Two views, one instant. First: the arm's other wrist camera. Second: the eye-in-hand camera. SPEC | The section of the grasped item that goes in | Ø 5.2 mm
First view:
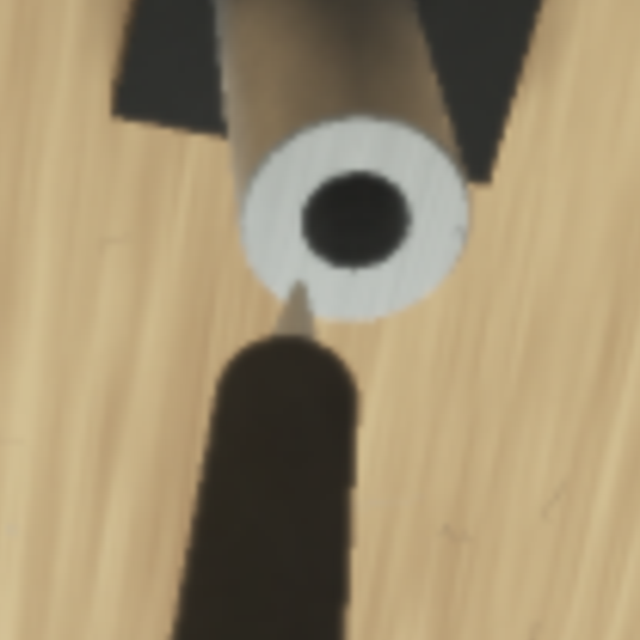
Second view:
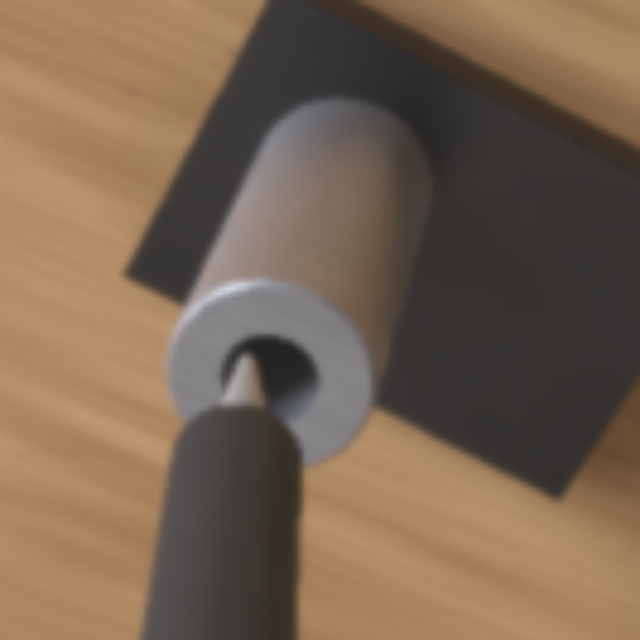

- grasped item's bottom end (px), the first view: (299, 288)
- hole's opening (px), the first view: (356, 220)
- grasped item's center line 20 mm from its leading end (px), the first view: (286, 403)
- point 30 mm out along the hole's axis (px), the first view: (399, 433)
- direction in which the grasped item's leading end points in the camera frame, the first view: [0.00, -0.27, 0.96]
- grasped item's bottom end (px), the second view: (247, 362)
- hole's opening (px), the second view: (269, 379)
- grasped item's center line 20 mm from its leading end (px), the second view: (236, 466)
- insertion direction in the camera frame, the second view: [0.14, -0.35, 0.93]
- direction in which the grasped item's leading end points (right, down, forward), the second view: [0.00, -0.27, 0.96]
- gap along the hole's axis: 7.1 mm
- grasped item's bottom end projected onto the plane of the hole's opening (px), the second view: (262, 324)
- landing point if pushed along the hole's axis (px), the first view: (292, 242)
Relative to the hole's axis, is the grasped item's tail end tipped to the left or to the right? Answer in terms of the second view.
right
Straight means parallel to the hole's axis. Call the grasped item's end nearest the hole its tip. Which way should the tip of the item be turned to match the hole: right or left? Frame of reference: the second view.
Right
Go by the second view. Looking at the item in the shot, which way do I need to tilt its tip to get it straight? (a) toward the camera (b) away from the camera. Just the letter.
a
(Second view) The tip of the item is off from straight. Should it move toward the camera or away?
toward
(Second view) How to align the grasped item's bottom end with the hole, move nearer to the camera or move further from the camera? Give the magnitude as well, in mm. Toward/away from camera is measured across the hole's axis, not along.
4.4 mm further
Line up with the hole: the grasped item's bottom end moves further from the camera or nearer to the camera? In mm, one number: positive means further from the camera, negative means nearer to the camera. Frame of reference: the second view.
4.4
